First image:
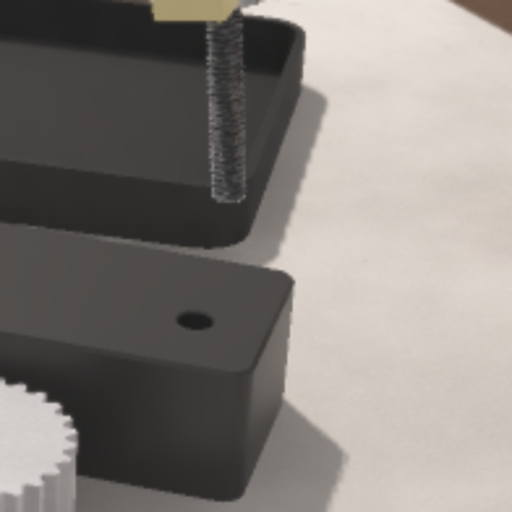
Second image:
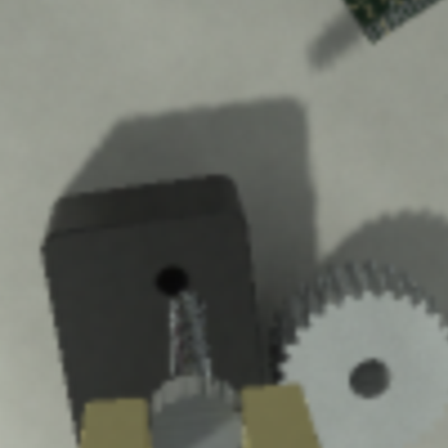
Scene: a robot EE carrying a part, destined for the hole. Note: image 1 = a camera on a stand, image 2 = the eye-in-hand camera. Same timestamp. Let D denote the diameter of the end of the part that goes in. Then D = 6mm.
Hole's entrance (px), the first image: (195,320)
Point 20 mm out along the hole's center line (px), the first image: (202,219)
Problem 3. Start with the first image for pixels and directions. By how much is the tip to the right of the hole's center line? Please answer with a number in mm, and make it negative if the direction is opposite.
4
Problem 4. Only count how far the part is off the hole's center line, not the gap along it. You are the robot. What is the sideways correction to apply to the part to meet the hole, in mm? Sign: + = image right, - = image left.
-4 mm
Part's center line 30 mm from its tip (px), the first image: (224,24)
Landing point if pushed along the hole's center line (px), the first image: (219,331)
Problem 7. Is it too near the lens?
Yes
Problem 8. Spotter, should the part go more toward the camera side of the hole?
No
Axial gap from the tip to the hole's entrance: 26 mm
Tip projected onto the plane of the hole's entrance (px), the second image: (182,257)
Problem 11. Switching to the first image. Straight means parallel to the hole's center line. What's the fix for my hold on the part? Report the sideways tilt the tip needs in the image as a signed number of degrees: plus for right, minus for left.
-5°
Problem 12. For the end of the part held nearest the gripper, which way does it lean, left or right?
left
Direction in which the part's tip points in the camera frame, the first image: [0.02, 0.84, 0.54]
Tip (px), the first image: (229,196)
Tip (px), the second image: (186,306)
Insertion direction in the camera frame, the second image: [0.07, -0.35, 0.93]
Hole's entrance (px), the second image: (172,281)
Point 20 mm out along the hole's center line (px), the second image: (174,320)
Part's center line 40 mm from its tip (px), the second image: (196,433)
